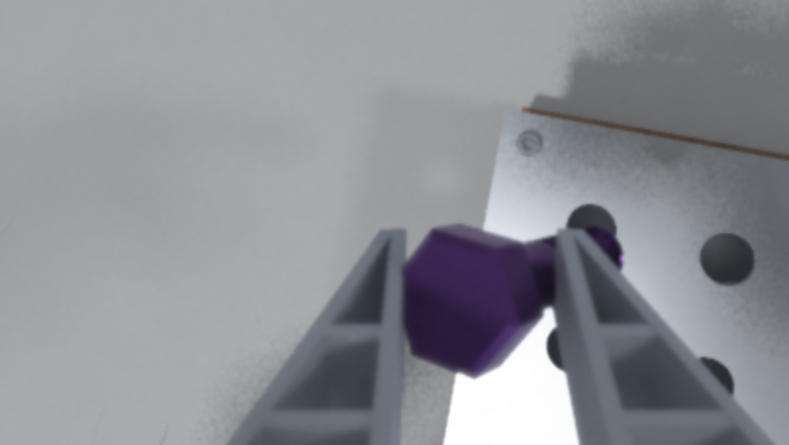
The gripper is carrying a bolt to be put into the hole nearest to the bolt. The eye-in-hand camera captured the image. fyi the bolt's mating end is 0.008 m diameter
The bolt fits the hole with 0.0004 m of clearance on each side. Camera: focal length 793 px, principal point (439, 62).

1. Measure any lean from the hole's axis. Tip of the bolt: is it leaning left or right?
Right.

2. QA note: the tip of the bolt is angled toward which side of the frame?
Right

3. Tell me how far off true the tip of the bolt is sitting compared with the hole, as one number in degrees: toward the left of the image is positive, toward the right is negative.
-17°

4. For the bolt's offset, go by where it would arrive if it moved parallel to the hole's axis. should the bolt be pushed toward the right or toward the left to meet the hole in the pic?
toward the left
